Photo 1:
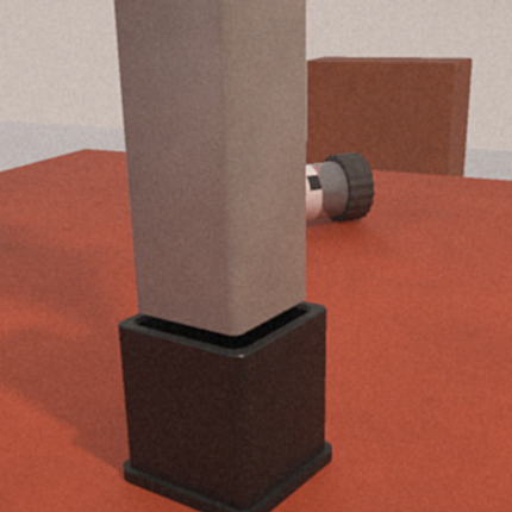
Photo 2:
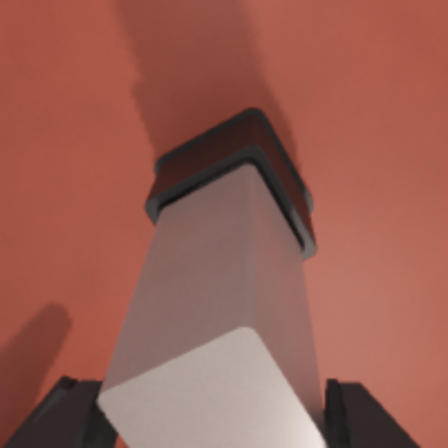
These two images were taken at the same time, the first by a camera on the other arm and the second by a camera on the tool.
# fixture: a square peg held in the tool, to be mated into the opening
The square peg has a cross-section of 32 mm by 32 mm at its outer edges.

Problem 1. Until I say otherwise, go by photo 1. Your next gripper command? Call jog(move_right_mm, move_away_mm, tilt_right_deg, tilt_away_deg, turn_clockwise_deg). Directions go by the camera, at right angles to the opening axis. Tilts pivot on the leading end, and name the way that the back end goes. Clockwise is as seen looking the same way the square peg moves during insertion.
jog(0.1, 0.0, 0, 0, 0)
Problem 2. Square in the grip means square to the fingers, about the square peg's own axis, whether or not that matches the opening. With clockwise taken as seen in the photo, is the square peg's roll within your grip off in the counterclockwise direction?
Yes
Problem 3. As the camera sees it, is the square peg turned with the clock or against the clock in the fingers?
against
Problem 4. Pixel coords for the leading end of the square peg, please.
[222, 304]
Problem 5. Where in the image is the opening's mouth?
[223, 314]
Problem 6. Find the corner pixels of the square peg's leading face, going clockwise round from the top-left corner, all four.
[133, 311], [211, 277], [309, 297], [236, 336]
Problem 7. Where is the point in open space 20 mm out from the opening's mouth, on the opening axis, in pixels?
[220, 238]
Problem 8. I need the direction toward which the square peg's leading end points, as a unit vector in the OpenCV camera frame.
[0.04, 0.92, 0.38]
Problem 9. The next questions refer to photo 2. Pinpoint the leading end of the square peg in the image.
[230, 232]
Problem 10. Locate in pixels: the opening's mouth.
[231, 228]
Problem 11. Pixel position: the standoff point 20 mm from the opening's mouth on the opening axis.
[229, 254]
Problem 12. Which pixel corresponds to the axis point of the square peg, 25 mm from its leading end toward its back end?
[228, 264]
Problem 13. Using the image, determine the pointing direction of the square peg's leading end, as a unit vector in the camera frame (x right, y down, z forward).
[0.04, -0.31, 0.95]
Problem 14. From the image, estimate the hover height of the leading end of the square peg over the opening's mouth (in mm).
2.9
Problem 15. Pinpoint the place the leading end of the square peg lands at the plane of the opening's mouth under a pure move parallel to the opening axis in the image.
[230, 228]
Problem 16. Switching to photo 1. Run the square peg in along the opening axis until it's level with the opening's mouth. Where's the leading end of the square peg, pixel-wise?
[223, 314]
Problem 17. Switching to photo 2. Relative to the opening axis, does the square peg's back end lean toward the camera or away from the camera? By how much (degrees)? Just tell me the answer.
0°
